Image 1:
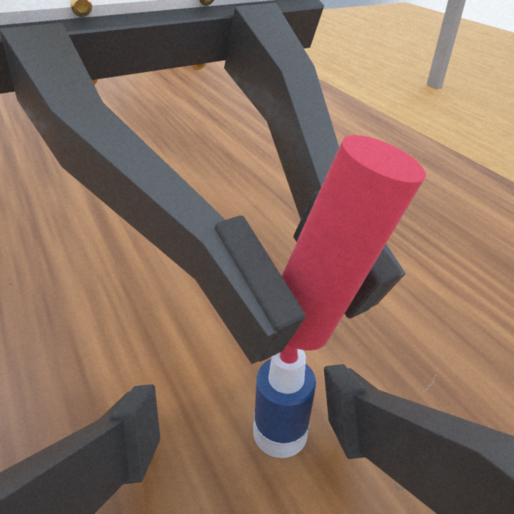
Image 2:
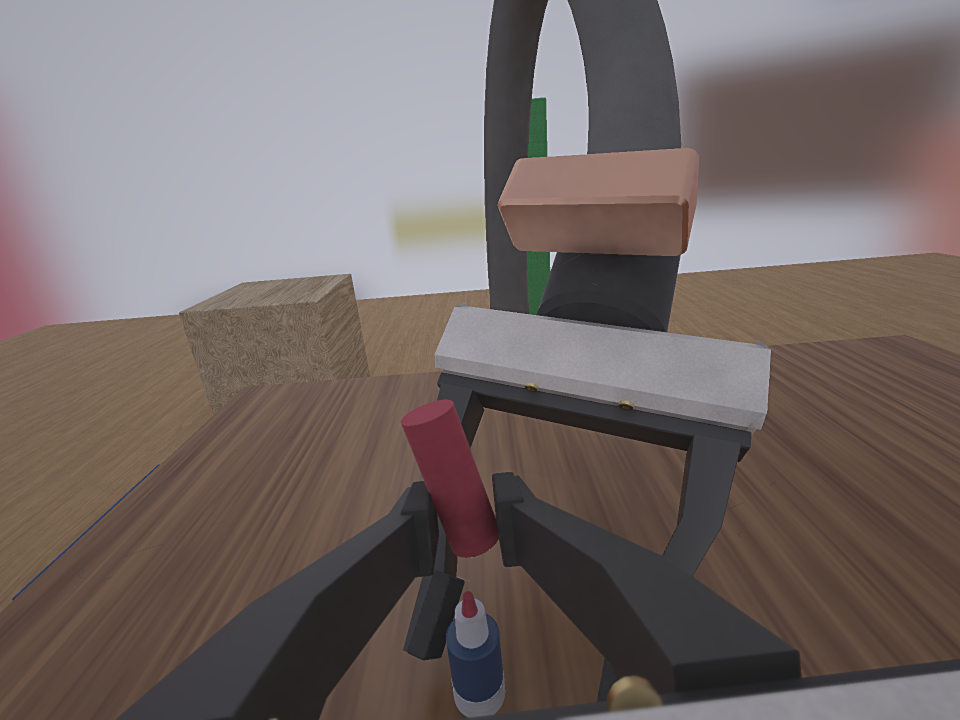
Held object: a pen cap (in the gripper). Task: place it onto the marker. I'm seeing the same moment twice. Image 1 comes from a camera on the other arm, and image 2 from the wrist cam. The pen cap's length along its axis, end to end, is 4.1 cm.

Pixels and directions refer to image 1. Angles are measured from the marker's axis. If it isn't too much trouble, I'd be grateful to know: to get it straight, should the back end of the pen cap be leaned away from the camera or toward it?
Toward
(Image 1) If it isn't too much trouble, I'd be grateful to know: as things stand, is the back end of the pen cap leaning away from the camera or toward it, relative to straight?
Away
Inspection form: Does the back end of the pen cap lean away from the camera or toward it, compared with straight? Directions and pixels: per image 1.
The back end leans 3° away from the camera.
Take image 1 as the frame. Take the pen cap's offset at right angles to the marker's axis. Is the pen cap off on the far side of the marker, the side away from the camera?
No
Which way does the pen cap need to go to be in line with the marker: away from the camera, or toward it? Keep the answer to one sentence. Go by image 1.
It needs to go away from the camera.
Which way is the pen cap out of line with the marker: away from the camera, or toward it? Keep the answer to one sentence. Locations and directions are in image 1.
It is out of line toward the camera.
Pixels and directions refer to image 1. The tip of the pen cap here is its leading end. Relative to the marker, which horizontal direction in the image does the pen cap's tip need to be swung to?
Right
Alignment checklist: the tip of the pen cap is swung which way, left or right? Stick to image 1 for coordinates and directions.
left
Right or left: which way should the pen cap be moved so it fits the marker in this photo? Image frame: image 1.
left
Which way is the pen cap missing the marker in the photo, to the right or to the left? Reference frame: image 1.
It's missing it to the right.
